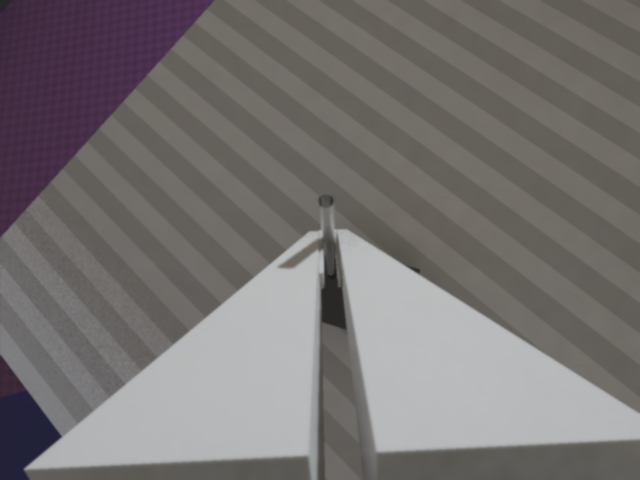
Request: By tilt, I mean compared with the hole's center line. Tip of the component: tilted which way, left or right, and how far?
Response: 6.3° to the left
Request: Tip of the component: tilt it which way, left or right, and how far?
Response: 6.3° to the right
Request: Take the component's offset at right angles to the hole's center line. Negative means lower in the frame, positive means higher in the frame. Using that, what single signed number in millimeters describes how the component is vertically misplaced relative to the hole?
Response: +2 mm
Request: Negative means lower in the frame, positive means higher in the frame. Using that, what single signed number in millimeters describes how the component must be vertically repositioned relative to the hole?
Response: -2 mm
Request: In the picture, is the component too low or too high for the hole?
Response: It's too high in the picture.
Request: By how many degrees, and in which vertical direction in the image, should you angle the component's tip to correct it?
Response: 3.2° up
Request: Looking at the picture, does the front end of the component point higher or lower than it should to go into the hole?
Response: lower
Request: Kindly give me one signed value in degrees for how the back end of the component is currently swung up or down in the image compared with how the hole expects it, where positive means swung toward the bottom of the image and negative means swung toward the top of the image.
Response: -3.2°
